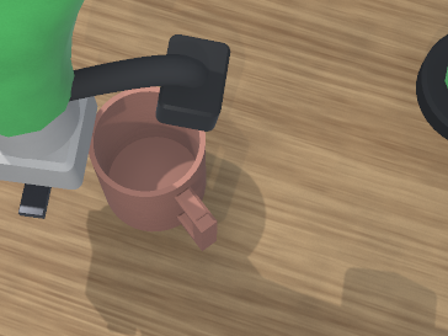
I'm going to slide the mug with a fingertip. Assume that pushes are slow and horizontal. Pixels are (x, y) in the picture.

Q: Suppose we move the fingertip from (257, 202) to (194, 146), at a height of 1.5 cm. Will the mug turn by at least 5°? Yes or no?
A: Yes
